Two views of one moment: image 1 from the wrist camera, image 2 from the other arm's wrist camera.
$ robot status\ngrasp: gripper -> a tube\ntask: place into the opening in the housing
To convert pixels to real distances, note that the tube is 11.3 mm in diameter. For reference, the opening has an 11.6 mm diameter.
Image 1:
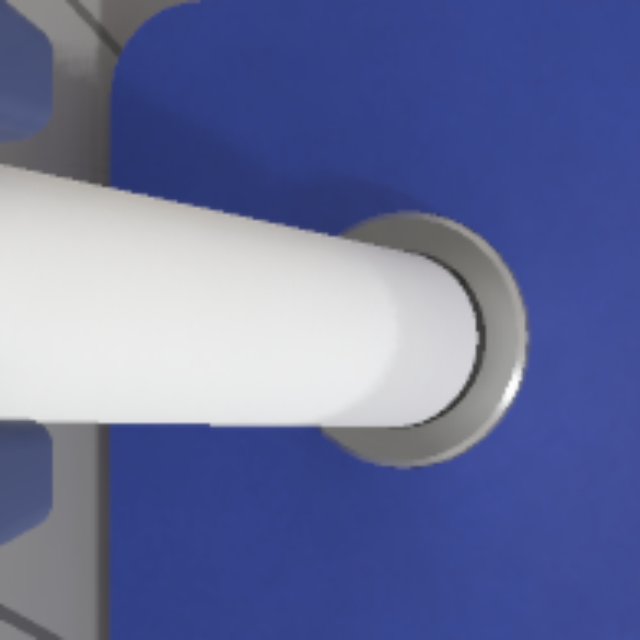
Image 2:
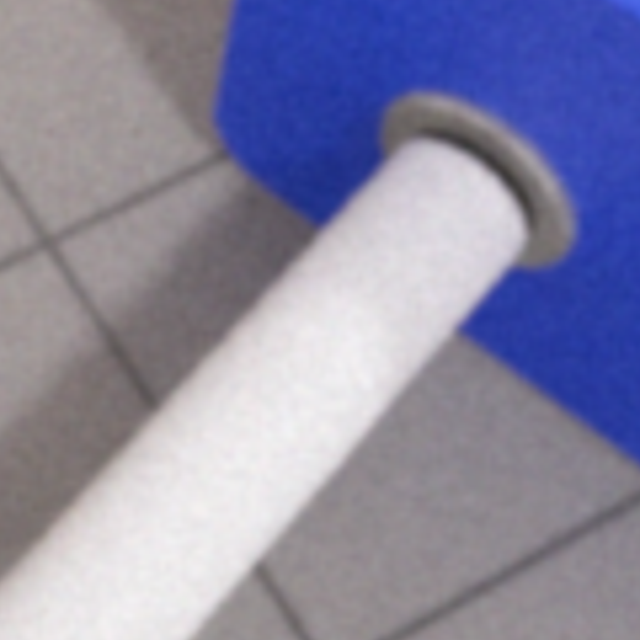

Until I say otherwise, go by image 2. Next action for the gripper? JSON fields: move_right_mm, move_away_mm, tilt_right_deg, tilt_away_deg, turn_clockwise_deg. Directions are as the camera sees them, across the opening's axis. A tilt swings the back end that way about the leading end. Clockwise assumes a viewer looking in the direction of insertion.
{"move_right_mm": 0.0, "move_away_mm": 0.1, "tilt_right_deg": 0, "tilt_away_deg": 0, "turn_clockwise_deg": 0}
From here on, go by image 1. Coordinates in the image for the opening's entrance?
(400, 339)
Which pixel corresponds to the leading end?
(393, 339)
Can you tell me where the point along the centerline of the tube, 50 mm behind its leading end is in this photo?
(12, 295)
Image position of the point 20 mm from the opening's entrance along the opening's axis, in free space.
(281, 325)
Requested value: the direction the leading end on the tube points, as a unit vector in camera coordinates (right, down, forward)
[0.43, 0.00, 0.90]
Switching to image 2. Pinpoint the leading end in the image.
(458, 200)
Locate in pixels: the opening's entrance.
(469, 186)
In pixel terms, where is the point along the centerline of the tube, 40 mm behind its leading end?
(117, 584)
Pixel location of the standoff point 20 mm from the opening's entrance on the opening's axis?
(310, 366)
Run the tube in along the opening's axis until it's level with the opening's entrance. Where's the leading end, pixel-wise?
(470, 186)
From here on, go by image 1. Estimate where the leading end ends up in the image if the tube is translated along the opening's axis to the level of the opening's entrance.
(401, 340)
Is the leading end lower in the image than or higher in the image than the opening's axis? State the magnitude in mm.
0 mm
